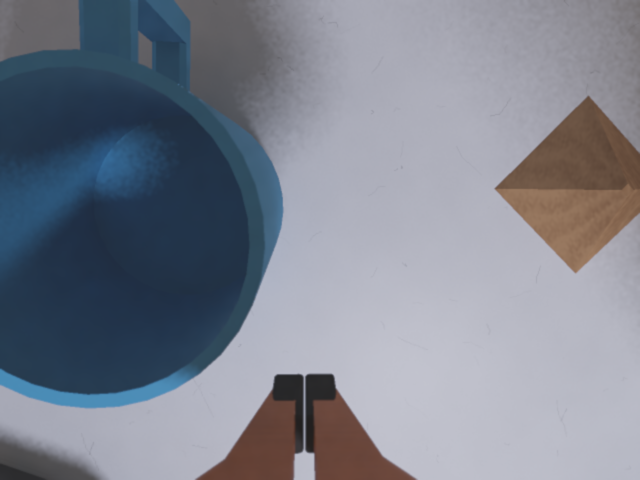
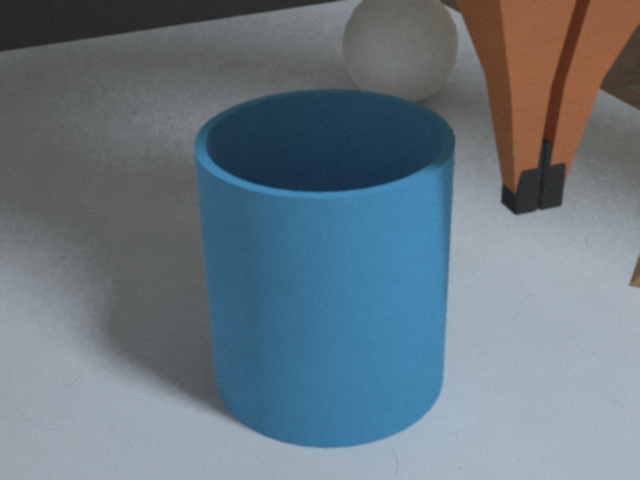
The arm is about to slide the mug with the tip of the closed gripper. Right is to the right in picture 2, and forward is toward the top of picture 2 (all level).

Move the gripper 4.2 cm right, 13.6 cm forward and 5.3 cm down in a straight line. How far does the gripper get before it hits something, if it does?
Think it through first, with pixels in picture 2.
Path of the gripper's tip: (531, 204) to (559, 163)
Height above the table: 7.8 cm to 2.5 cm
Nothing is in the way.
Answer: All the way
